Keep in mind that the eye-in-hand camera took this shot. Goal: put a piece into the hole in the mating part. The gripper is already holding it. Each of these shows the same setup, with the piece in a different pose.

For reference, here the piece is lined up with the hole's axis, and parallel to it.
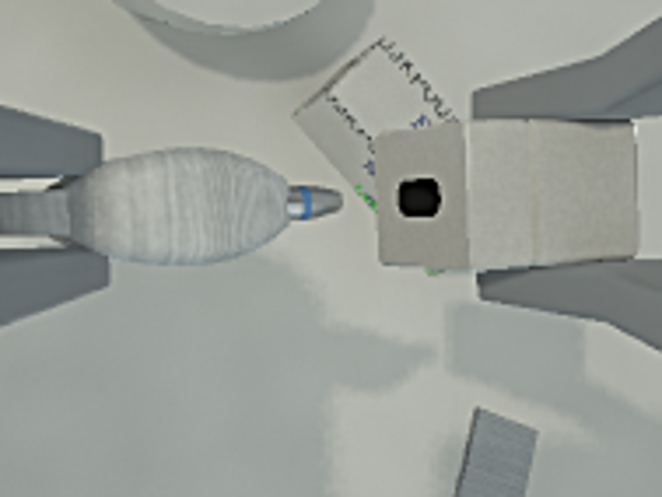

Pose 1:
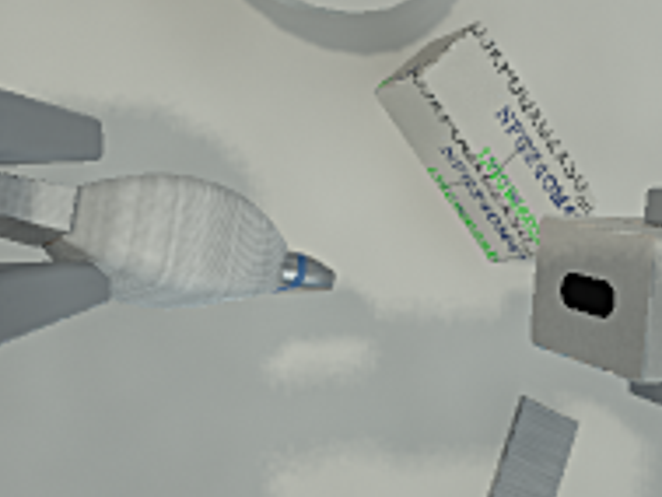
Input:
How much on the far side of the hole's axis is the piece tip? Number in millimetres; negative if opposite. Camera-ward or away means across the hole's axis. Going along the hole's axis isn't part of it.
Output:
9.3
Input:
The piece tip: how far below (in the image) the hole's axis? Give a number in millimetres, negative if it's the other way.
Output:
-2.0
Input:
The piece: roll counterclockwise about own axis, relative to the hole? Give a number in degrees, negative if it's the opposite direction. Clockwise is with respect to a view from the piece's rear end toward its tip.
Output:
15
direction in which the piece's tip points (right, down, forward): [0.85, 0.21, 0.48]
